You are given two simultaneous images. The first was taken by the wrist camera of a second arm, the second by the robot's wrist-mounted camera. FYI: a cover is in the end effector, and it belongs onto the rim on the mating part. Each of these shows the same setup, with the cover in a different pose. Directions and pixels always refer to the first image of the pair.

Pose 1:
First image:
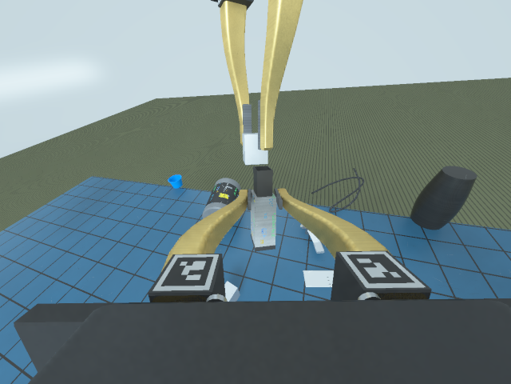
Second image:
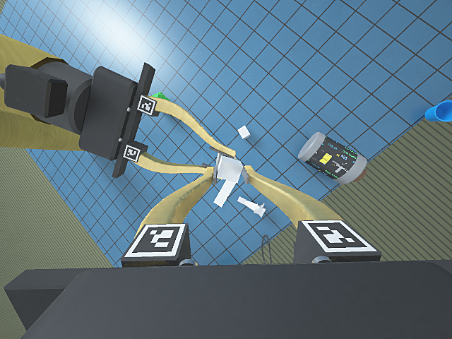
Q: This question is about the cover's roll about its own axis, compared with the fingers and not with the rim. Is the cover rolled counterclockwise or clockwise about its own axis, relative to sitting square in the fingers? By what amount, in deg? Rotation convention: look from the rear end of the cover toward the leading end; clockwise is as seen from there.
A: Clockwise, 18.5°
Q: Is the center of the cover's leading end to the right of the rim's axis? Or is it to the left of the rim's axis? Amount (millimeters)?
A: Left, 6.4 mm
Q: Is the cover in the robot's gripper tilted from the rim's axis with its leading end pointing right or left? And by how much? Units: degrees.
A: 0.0°
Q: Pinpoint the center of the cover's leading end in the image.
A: (254, 162)
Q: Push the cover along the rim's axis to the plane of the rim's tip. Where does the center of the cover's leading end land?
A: (254, 168)
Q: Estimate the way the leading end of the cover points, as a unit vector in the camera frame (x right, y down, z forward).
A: [0.02, 0.95, 0.33]

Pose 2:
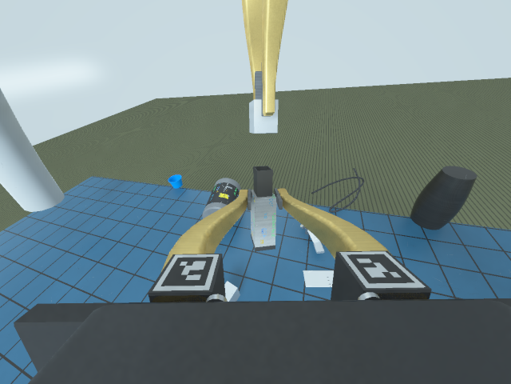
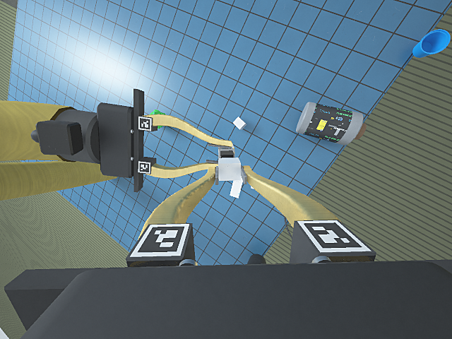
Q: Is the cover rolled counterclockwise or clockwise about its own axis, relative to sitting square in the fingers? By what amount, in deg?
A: 0.0°
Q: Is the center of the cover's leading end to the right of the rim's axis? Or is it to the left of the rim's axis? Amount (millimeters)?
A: 0.0 mm
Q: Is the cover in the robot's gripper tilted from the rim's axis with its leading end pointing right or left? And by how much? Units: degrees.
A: 0.0°
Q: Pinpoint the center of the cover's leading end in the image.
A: (262, 132)
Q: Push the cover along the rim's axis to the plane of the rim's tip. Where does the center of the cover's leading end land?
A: (262, 168)
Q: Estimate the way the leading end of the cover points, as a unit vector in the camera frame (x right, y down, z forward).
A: [0.02, 0.95, 0.33]

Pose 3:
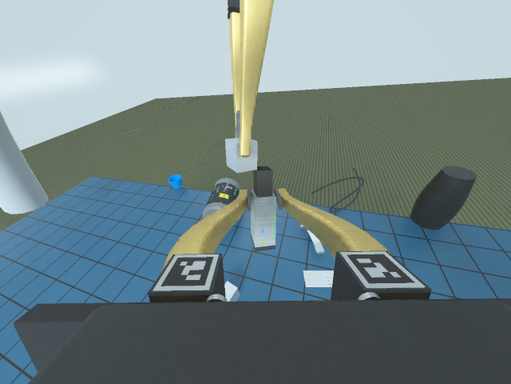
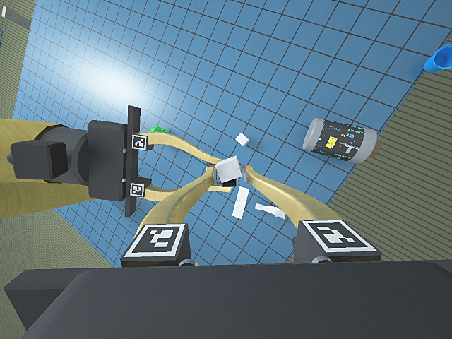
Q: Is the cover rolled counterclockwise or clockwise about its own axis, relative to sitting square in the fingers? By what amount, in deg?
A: Counterclockwise, 19.5°
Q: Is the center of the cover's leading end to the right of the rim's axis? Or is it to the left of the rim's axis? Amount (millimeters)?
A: Left, 17.4 mm
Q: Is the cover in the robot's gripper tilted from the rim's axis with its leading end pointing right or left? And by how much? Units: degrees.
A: Left, 1.2°
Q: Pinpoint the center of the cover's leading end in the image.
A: (241, 167)
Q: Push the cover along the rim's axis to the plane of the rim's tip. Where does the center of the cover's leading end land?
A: (241, 169)
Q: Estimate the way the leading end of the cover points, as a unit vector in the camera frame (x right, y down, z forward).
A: [0.00, 0.91, 0.41]

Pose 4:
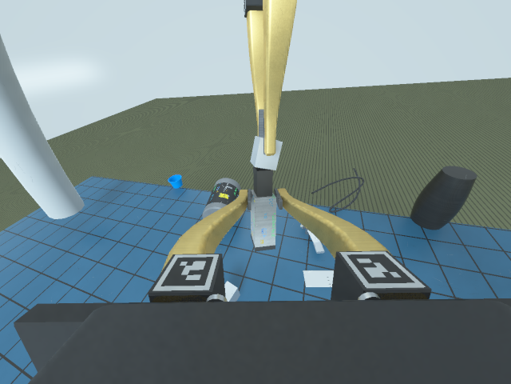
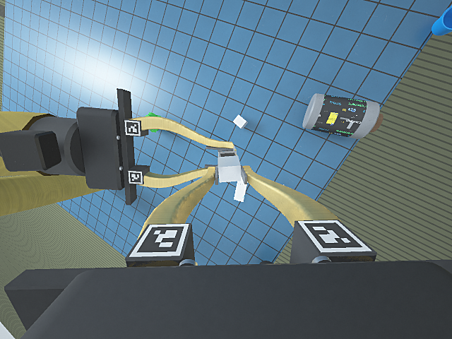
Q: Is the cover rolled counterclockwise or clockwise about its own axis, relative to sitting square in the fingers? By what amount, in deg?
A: Counterclockwise, 3.1°
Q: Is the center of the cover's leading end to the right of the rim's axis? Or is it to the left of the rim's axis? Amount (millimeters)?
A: Left, 0.2 mm
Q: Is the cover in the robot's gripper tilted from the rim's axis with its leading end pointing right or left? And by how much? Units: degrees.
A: Left, 11.9°
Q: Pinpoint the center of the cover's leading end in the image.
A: (262, 166)
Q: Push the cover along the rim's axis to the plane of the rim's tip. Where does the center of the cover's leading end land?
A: (262, 168)
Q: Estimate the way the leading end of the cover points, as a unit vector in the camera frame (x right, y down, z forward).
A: [-0.19, 0.94, 0.29]
